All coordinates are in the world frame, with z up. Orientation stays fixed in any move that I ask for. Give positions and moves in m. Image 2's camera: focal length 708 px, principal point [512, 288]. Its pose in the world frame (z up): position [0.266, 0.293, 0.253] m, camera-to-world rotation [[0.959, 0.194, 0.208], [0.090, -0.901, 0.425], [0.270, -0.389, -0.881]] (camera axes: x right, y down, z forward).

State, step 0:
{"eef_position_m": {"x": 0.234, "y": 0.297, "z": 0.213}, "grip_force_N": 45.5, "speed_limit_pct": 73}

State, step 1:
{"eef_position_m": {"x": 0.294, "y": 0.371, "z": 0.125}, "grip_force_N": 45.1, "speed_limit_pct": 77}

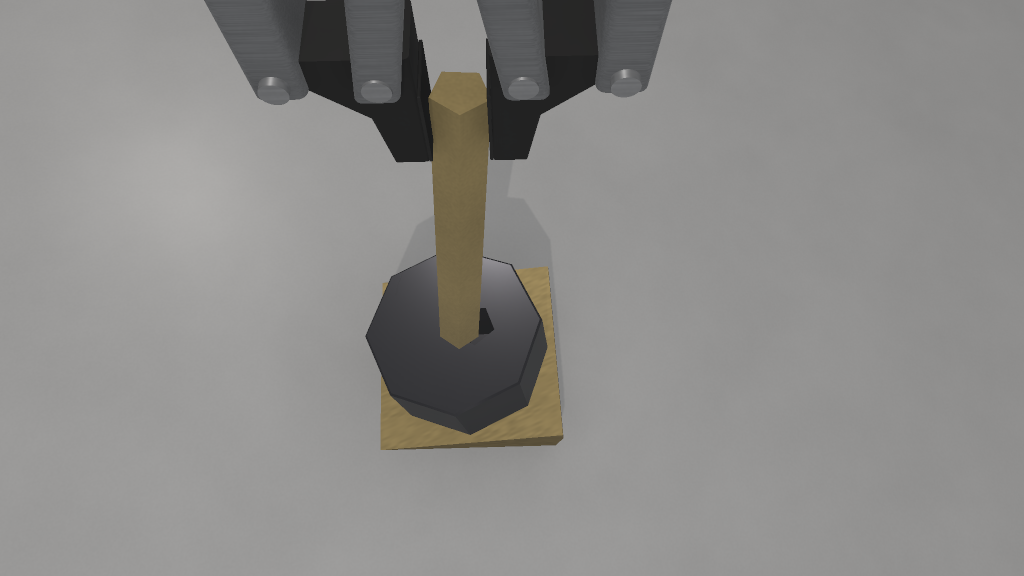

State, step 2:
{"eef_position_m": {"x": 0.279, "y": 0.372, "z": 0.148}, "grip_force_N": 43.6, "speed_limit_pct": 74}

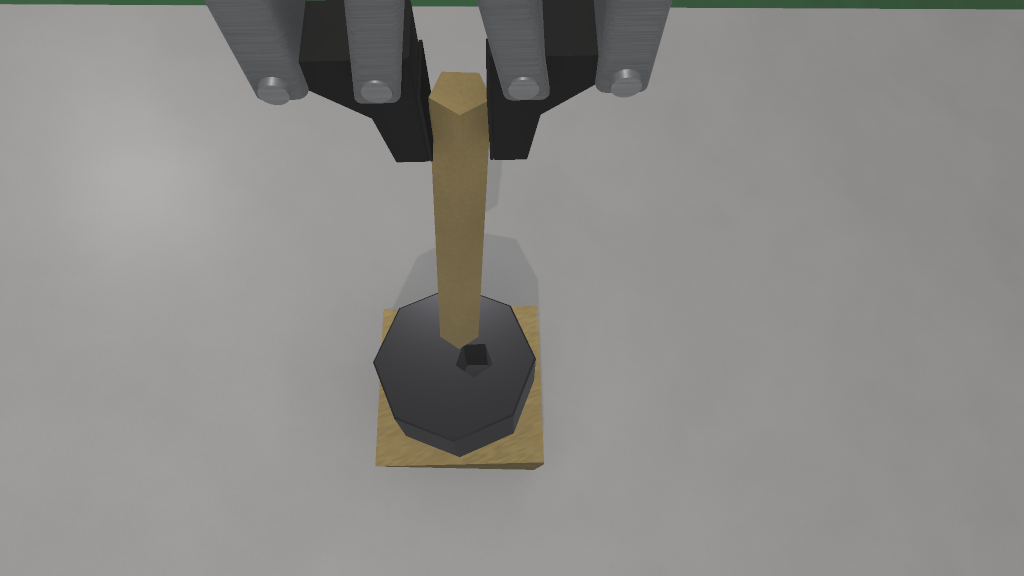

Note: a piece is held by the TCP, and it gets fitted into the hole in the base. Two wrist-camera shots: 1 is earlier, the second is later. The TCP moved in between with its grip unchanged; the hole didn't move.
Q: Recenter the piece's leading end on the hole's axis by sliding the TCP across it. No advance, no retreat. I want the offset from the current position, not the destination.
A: {"x": 0.002, "y": 0.003, "z": 0.001}

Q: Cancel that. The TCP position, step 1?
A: {"x": 0.294, "y": 0.371, "z": 0.125}

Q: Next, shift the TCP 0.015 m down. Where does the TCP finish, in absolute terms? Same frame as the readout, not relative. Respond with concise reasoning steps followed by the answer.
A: Now at {"x": 0.279, "y": 0.372, "z": 0.148}
Move by {"x": 0.000, "y": 0.000, "z": -0.015}
x: 0.279 + 0.000 = 0.279
y: 0.372 + 0.000 = 0.372
z: 0.148 - 0.015 = 0.133
Answer: {"x": 0.279, "y": 0.372, "z": 0.133}
